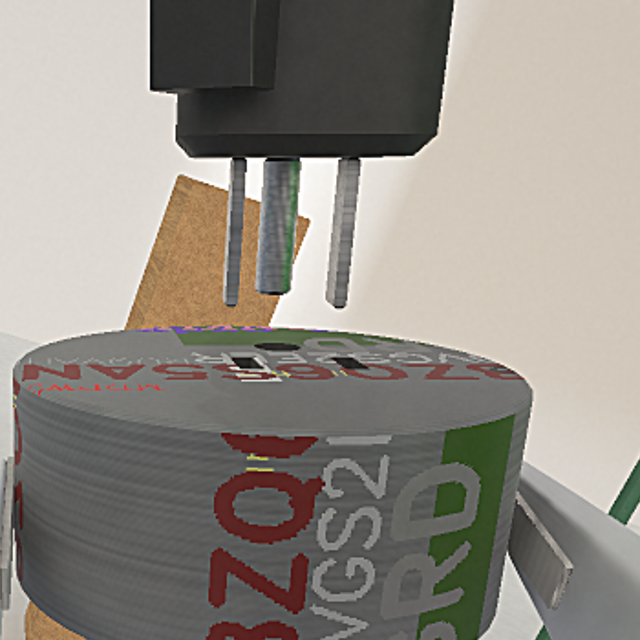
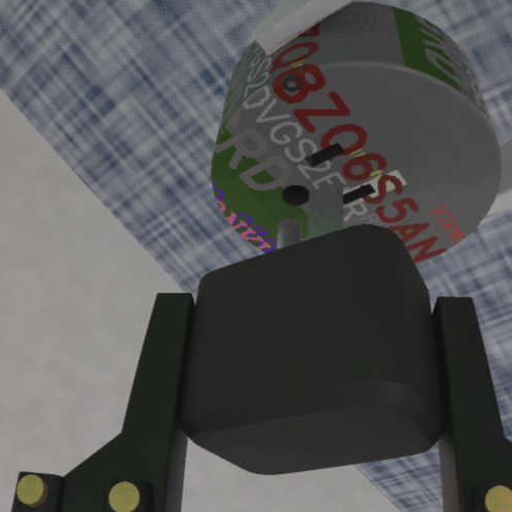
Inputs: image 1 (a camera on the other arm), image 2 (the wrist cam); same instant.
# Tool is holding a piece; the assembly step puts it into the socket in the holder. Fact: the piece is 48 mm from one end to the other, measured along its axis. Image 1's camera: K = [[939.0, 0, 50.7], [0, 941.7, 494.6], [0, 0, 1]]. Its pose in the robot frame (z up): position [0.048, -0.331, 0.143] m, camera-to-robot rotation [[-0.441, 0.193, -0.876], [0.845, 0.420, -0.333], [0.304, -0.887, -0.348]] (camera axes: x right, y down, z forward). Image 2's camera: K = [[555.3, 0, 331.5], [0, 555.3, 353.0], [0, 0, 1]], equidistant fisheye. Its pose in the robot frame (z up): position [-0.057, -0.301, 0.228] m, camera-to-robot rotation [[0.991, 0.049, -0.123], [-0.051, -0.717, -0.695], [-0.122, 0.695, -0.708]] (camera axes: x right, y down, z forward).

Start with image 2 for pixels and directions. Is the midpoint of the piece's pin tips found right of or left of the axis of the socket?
Left
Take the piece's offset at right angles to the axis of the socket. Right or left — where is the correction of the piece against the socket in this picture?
Right
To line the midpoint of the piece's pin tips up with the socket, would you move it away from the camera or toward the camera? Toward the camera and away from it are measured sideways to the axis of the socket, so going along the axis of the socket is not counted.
Toward
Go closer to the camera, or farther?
Closer.
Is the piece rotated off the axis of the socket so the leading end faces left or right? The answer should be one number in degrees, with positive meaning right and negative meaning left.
0
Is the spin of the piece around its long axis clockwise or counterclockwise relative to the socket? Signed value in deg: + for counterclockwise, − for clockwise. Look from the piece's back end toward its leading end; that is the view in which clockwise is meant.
-7
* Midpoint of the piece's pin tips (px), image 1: [277, 299]
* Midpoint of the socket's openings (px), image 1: [288, 355]
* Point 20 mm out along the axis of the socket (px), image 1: [301, 191]
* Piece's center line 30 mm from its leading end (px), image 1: [297, 39]
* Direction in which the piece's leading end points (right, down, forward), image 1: [0.00, 0.94, 0.33]
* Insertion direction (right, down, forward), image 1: [0.00, 0.94, 0.33]
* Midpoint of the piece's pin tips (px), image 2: [316, 216]
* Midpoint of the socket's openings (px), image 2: [319, 184]
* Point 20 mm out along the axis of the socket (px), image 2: [318, 259]
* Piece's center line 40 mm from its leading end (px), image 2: [313, 399]
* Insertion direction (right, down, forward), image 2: [0.00, -0.87, 0.49]
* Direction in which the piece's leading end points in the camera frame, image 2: [0.00, -0.87, 0.49]
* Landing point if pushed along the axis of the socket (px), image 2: [316, 192]
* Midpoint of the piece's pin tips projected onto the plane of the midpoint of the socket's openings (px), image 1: [273, 352]
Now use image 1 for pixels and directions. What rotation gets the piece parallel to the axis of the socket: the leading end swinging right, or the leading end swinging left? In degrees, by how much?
0 deg
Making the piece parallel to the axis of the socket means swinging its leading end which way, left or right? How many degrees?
0 deg
